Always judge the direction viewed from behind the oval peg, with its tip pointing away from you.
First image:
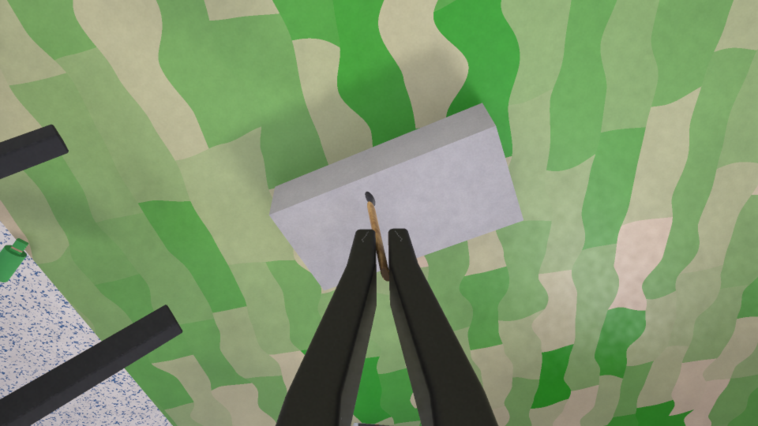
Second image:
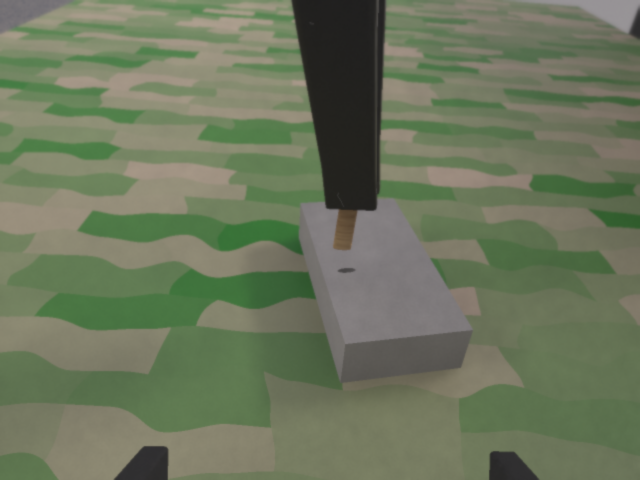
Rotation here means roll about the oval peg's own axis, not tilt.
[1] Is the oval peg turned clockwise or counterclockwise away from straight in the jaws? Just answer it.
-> Counterclockwise
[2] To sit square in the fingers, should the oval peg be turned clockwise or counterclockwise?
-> Clockwise
